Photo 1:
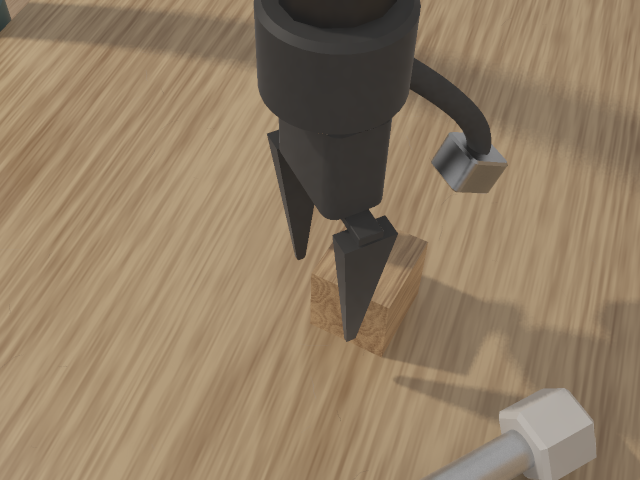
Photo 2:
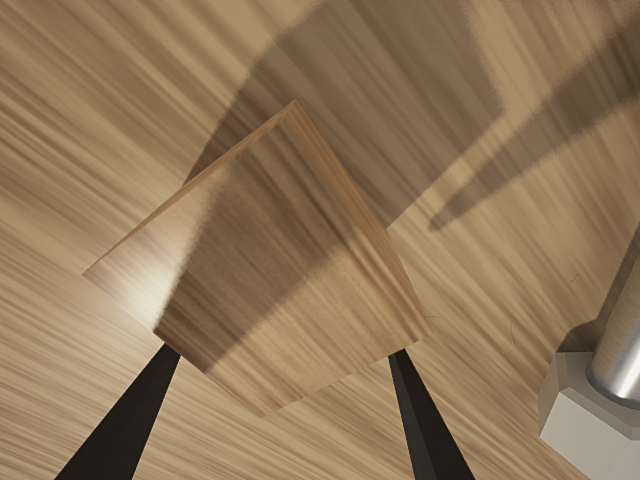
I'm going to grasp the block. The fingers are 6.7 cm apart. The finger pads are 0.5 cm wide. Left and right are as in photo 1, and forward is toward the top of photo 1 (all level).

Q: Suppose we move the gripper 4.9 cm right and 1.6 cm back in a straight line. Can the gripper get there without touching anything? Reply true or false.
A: false
